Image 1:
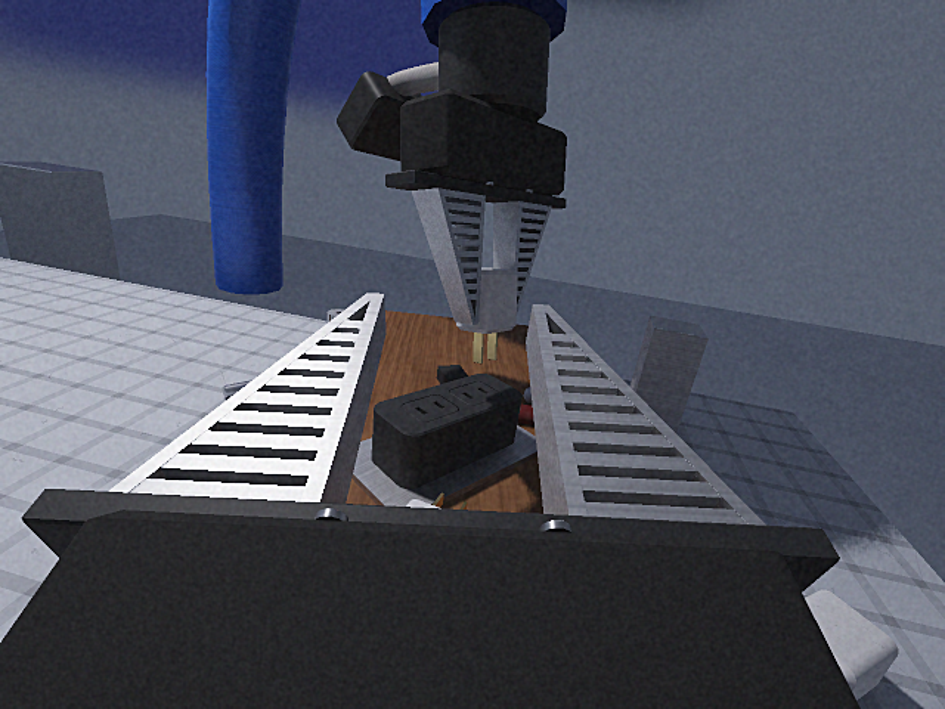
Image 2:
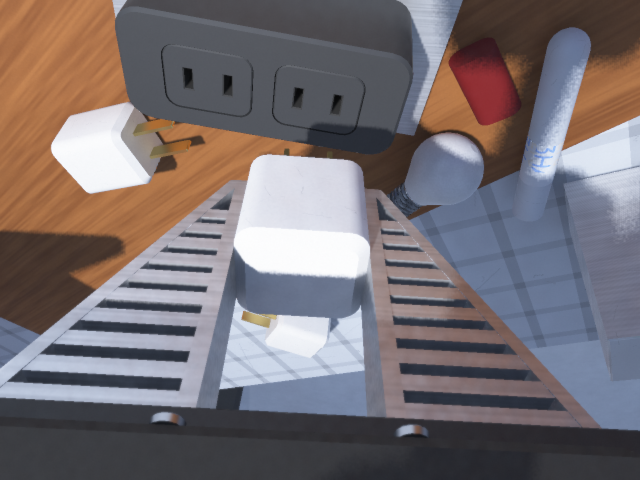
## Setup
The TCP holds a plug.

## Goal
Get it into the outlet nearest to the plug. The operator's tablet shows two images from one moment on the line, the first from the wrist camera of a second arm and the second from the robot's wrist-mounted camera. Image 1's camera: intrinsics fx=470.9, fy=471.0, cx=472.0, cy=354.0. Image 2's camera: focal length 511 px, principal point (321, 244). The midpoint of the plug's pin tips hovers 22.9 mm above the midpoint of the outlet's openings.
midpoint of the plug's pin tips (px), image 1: (485, 361)
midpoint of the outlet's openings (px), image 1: (475, 392)
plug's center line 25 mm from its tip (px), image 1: (486, 319)
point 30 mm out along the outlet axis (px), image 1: (482, 347)
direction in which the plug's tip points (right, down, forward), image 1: [-0.02, 0.98, 0.21]
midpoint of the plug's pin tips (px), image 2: (307, 158)
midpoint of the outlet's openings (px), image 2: (317, 102)
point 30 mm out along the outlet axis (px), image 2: (306, 165)
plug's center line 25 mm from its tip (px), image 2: (304, 207)
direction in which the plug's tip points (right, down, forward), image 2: [0.01, -0.64, 0.77]
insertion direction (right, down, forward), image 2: [0.10, -0.78, 0.62]
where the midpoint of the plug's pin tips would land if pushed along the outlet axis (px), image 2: (315, 112)
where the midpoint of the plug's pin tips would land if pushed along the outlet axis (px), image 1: (480, 395)
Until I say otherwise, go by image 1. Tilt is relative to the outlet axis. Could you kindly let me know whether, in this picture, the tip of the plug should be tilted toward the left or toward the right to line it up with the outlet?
The tip should be tilted toward the left.
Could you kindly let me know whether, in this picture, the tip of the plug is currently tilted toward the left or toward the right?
The tip is tilted toward the right.
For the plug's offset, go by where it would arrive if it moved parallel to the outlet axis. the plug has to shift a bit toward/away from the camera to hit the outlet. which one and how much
away, 2.7 mm
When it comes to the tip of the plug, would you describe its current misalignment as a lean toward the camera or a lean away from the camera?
Toward
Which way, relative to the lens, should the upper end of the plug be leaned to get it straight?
Toward the lens
